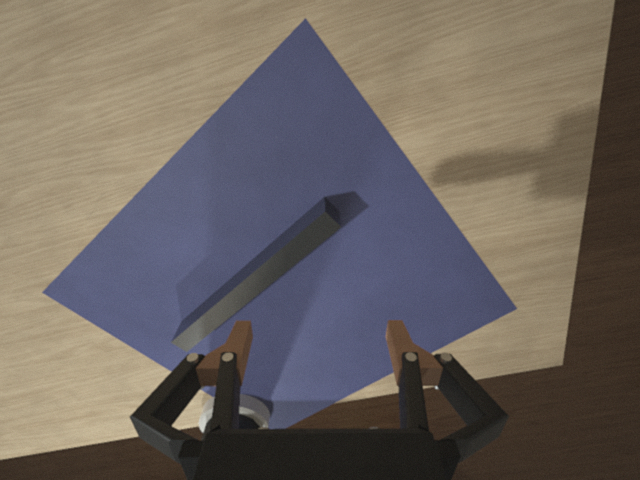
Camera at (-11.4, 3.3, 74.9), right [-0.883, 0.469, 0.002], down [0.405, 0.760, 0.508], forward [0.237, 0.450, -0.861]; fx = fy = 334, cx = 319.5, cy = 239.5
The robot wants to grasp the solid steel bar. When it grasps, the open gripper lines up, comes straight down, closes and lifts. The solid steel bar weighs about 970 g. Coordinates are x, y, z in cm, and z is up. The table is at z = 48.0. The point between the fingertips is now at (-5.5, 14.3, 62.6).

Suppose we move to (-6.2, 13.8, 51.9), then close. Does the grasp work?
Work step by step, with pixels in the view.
Open fingertips: (279, 219) and (367, 219)
Their height above the table: 3.9 cm
Way in: clear.
Between the pads: nothing. They close 0.9 cm short of it.
Answer: No

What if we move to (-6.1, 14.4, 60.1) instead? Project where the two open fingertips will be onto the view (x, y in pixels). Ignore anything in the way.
(269, 294) and (389, 294)

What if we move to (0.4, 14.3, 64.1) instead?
(149, 389) and (282, 389)

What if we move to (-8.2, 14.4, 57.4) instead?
(303, 253) and (412, 253)

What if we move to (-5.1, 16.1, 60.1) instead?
(269, 320) and (383, 320)

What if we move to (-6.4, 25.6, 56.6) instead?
(352, 359) and (437, 359)

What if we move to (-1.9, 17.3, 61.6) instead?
(232, 368) and (346, 368)

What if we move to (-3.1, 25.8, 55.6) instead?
(317, 364) and (396, 364)

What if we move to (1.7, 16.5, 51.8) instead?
(218, 281) and (297, 281)
